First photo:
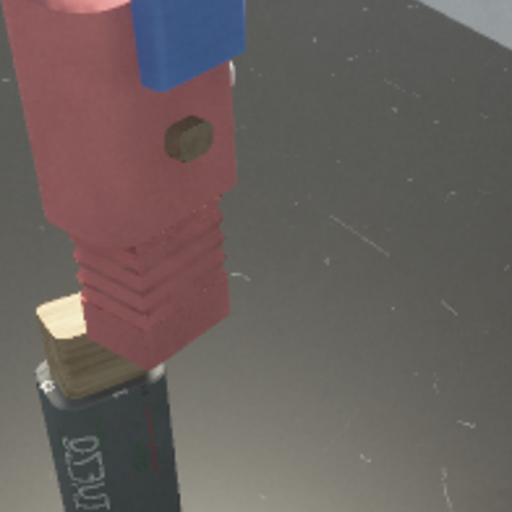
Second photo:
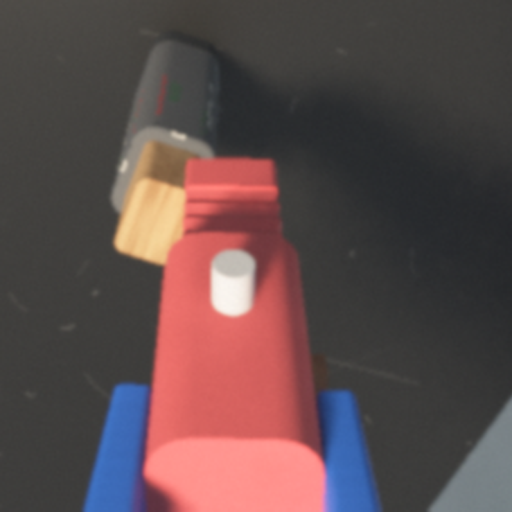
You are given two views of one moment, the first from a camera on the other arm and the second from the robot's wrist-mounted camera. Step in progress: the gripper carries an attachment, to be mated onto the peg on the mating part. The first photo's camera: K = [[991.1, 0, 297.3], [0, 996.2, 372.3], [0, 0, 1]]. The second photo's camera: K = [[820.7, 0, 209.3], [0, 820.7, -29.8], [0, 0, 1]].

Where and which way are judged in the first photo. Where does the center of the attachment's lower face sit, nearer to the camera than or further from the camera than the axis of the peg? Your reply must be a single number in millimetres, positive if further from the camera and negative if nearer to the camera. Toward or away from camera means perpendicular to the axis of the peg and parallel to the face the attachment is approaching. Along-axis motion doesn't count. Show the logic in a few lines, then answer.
The first photo: leading end at (159, 325), peg at (90, 309)
The second photo: leading end at (230, 207), peg at (157, 222)
Let g be the gap along the axis, d the offset away from the first photo's camera, and s the offset to the right in the first photo
s ≈ 15.2 mm
In the first photo it looks -5.7 mm out along the axis: 0.83 g + 0.56 d - 0.02 s = -5.7
In the second photo it looks 16.8 mm across the axis (right is positive): -0.85 d + 0.52 s = 16.8
Solving: g = 0.6 mm, d = -10.5 mm
So: -10.5
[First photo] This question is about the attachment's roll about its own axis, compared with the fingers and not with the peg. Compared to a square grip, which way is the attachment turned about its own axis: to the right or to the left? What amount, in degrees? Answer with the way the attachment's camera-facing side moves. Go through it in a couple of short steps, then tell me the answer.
Across its leading end, its midline runs from (116, 354) to (200, 297)
Square in the fingers, that would run from (116, 354) to (200, 297)
So it's rolled about 0°
So: 0°
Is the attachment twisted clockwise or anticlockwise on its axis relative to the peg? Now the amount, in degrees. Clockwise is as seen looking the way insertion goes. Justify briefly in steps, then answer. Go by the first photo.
Across its leading end, its midline runs from (116, 354) to (200, 297)
Matched to the peg, that would run from (104, 345) to (212, 305)
So it's rolled about 20° anticlockwise
So: 20° anticlockwise
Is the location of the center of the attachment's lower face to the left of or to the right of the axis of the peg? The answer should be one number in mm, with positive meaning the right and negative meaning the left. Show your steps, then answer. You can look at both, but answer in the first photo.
Leading end at (159, 325), peg at (90, 309)
Gap along the axis ≈ 0.5 mm
Pushed straight on, it lands at (160, 326)
Its miss has a component of 67.0 px to the right
Scale that way ≈ 4.41 px/mm
Offset = 67.0 / 4.41 = 15.2 mm
So: 15.2
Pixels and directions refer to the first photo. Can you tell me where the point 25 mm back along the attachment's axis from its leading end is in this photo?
(147, 229)
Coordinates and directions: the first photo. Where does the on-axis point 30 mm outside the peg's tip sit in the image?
(70, 193)
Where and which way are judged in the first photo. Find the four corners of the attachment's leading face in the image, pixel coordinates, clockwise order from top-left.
(84, 337), (168, 281), (233, 313), (150, 373)
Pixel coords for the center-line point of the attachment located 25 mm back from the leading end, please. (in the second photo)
(231, 281)
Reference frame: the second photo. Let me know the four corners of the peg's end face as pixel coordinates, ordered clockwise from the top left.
(140, 176), (202, 196), (172, 267), (112, 248)
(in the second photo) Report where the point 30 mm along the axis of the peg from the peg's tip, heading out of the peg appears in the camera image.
(144, 312)
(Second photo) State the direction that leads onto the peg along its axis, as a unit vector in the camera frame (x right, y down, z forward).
[0.03, -0.33, 0.94]
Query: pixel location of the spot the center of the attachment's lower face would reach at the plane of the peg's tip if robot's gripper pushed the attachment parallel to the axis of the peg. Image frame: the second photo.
(230, 205)
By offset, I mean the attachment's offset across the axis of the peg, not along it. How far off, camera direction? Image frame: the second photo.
6.4 mm too close to the camera.
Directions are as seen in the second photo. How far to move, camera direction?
6.4 mm away from the camera.
